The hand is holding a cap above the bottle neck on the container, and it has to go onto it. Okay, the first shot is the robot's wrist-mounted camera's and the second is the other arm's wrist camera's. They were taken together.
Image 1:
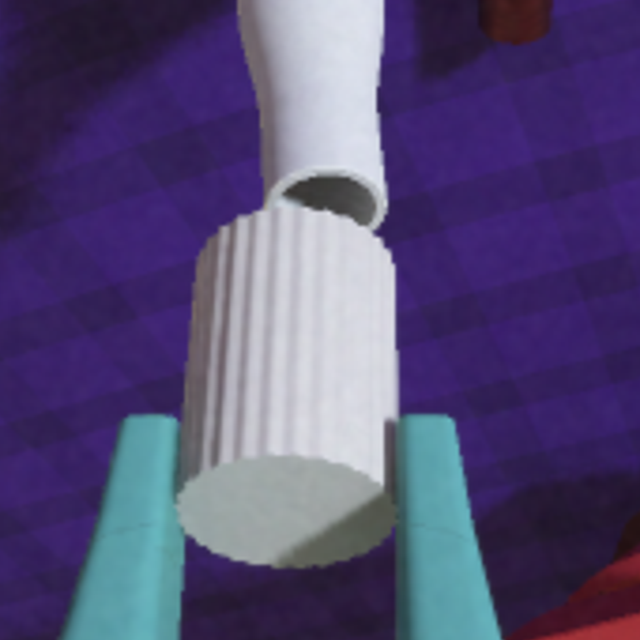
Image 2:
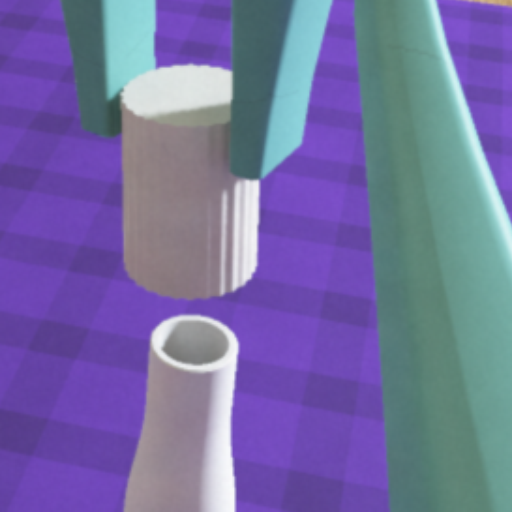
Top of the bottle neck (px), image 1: [325, 210]
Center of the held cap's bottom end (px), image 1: [295, 274]
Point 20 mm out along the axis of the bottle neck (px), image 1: [337, 367]
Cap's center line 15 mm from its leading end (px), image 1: [290, 402]
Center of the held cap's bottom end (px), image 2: [189, 261]
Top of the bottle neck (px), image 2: [194, 341]
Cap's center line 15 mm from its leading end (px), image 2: [190, 169]
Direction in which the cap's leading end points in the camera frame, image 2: [0.00, 0.91, 0.41]
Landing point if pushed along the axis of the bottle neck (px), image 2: [184, 322]
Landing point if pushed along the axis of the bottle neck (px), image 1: [291, 191]
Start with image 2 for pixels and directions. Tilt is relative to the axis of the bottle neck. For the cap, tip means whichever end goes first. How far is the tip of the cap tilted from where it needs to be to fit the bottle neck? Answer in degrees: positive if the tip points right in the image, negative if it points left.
+4°
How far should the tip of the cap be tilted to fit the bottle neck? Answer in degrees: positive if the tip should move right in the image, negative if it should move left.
-4°
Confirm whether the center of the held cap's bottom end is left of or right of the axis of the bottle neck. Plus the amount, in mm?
Left, 1.6 mm
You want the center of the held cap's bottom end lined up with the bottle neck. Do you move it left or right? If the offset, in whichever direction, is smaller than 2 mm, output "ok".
ok
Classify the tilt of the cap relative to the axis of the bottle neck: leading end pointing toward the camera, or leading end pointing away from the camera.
Toward
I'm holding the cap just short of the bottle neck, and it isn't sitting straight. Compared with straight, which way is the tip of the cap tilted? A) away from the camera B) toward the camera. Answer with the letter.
B
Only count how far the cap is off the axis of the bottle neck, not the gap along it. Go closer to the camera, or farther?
Closer.
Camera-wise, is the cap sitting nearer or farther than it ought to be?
farther
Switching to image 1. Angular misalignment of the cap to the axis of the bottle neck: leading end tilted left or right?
Right
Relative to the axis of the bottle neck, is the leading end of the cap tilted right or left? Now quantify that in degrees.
Right, 4 degrees
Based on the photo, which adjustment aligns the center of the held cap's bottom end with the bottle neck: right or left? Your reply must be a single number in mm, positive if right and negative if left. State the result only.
+3.3
